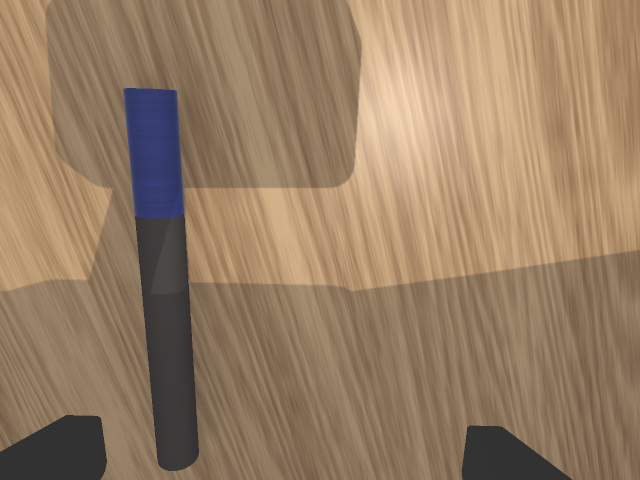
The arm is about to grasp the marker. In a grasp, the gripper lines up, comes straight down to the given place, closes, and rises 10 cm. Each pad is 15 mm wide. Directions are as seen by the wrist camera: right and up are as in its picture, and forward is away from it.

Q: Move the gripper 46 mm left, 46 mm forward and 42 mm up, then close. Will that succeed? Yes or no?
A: No

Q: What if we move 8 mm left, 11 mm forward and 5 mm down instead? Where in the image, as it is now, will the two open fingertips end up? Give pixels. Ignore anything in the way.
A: (94, 441) and (419, 449)

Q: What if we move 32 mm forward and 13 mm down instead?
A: (155, 436) and (429, 443)
